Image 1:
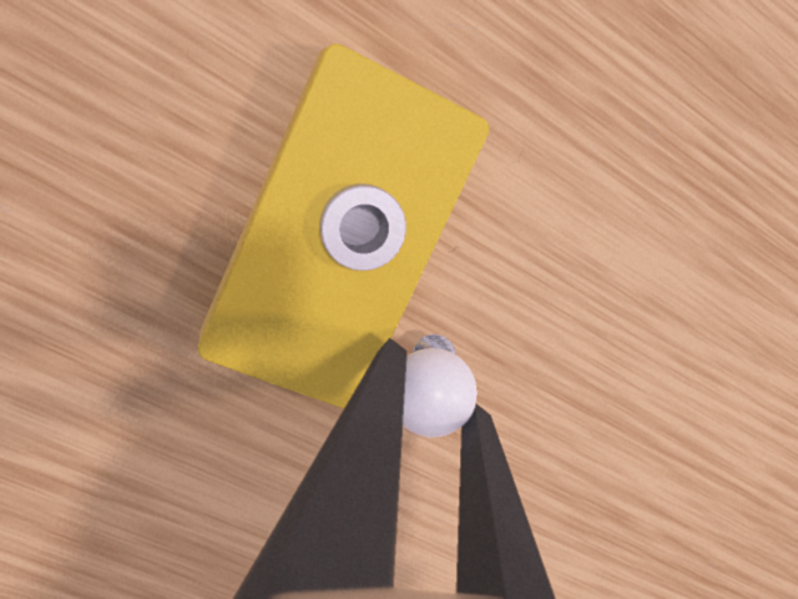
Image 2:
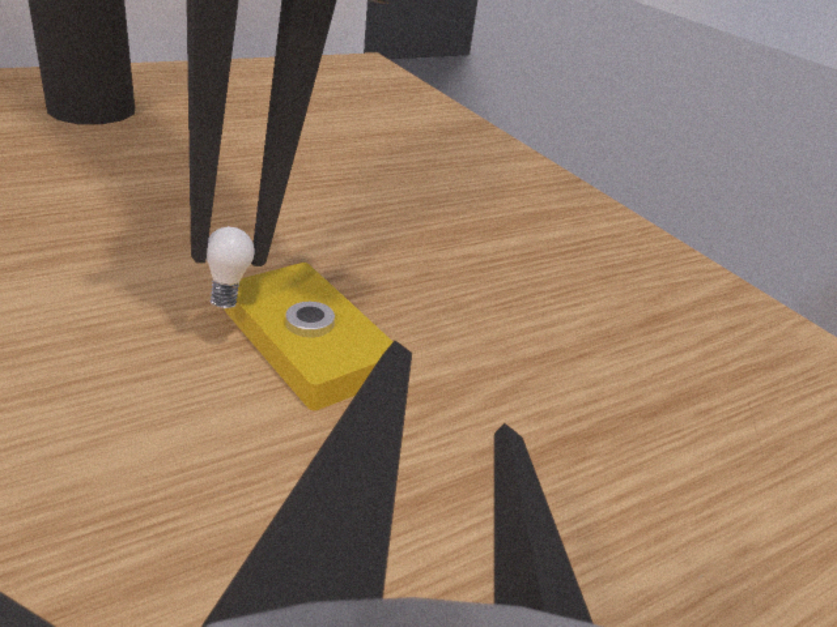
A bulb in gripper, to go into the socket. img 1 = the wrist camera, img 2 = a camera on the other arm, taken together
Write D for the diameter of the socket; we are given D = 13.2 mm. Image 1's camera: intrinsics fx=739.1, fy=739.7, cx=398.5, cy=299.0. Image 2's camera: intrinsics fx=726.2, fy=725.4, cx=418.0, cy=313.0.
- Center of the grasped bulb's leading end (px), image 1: [434, 353]
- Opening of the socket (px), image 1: [364, 229]
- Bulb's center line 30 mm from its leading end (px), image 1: [432, 400]
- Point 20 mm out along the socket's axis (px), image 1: [378, 244]
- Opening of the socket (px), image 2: [310, 314]
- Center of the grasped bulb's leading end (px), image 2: [223, 304]
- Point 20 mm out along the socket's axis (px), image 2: [311, 277]
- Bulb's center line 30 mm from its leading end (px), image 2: [230, 241]
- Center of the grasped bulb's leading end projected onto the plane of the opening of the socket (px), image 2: [223, 307]
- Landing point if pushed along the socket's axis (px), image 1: [432, 351]
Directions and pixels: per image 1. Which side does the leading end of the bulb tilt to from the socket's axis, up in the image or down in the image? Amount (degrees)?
Up, 2°
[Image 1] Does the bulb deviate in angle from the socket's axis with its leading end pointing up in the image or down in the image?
Up
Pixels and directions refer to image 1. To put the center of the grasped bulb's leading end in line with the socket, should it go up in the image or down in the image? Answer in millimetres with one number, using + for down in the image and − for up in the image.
-35
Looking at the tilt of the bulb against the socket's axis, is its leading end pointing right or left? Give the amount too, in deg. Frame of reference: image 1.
Right, 16°
